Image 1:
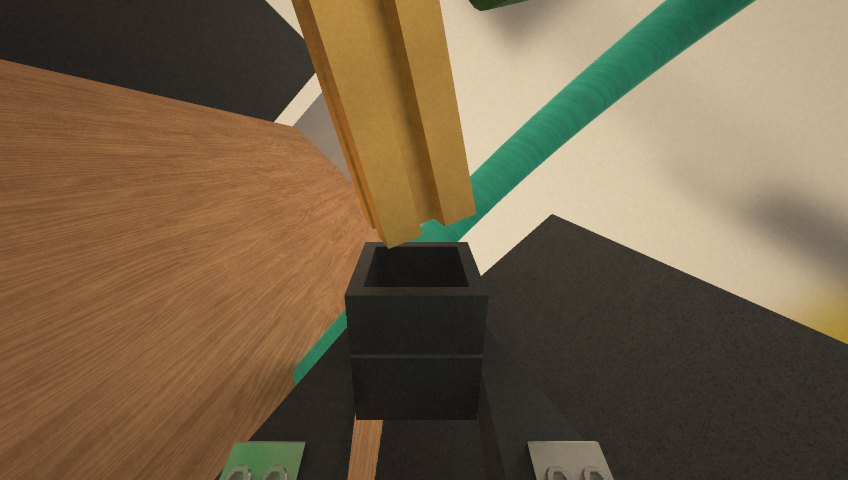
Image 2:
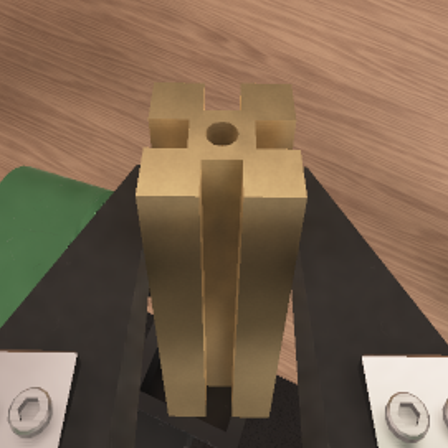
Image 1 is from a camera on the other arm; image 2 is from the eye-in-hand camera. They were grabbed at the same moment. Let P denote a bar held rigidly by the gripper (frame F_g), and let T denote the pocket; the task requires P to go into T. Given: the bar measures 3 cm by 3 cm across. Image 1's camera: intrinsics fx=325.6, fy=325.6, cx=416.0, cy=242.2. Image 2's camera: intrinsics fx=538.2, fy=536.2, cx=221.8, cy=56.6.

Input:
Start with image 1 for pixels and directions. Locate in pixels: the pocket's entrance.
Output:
(416, 264)
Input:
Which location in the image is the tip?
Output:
(416, 217)
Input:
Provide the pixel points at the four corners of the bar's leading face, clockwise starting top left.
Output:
(365, 220), (437, 193), (476, 213), (388, 248)
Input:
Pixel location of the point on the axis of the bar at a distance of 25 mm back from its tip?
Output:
(397, 145)
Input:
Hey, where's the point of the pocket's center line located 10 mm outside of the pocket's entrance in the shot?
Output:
(416, 236)
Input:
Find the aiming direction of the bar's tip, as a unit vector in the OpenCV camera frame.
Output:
[0.24, 0.87, 0.44]
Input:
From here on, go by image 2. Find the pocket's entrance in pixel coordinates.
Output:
(200, 360)
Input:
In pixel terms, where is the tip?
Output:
(219, 363)
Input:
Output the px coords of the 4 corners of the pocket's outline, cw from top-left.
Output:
(177, 297), (258, 332), (226, 432), (139, 390)
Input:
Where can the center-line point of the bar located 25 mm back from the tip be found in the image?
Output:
(219, 327)
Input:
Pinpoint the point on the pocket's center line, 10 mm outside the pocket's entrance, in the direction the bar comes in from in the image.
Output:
(199, 356)
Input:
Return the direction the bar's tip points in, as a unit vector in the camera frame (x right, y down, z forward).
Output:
[-0.01, 0.78, 0.63]
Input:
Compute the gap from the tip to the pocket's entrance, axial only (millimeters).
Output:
14.5
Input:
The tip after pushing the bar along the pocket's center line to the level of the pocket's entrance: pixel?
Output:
(219, 369)
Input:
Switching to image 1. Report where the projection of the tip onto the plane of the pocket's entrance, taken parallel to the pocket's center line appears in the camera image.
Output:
(416, 255)
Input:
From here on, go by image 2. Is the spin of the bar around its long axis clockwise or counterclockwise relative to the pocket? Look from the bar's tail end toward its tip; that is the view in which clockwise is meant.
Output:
counterclockwise
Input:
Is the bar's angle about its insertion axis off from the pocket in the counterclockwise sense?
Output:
Yes.
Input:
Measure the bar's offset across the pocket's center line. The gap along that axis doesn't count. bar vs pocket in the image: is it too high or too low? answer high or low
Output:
low
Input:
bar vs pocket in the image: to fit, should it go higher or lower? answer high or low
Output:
high
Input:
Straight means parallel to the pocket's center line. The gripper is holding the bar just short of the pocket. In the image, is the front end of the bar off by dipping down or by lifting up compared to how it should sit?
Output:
down
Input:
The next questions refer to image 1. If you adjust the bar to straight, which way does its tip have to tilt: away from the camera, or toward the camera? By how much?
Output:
Toward the camera, 5 degrees
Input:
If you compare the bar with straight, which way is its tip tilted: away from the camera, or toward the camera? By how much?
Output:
Away from the camera, 5 degrees
